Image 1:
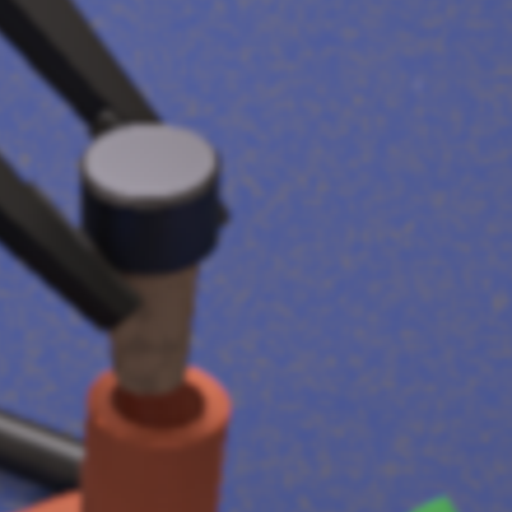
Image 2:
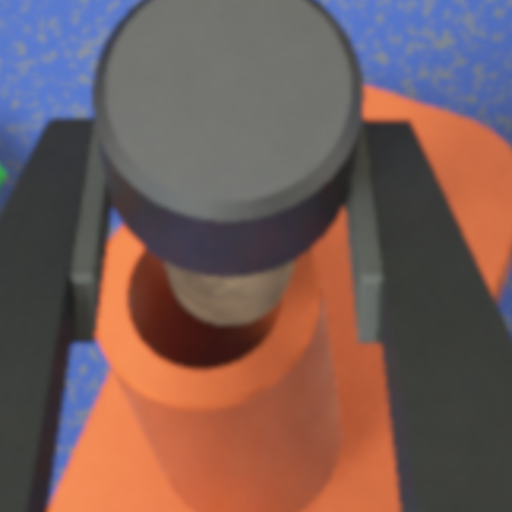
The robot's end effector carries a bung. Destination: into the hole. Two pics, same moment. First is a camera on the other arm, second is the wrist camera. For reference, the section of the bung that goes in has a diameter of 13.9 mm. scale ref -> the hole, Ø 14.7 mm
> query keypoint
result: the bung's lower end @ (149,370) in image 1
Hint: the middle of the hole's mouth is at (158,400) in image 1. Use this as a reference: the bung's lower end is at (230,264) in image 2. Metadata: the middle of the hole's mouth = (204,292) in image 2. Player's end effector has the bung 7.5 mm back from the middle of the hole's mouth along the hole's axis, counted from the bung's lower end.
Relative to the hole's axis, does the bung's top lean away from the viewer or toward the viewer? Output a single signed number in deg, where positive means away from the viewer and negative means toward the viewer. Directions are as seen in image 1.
-4.0
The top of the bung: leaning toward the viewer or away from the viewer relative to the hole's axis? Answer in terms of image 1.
Toward
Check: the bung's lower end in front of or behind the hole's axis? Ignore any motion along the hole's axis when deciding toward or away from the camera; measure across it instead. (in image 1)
In front
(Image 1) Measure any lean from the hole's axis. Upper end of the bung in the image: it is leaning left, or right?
left
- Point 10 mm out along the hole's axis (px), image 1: (163,347)
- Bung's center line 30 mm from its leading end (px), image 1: (149,207)
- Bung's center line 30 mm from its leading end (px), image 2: (228,130)
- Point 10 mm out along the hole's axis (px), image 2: (192,253)
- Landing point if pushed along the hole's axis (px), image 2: (237,292)
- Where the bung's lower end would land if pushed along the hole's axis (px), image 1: (146,409)
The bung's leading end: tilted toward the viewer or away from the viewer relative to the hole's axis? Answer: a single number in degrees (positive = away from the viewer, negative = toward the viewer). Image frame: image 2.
+2.8
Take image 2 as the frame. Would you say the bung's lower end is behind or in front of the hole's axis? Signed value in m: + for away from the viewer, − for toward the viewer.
-0.0010
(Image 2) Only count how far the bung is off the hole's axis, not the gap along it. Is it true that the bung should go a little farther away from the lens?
Yes
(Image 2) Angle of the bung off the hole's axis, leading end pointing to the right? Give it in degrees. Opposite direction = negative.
-4.7
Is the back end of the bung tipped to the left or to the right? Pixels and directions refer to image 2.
right
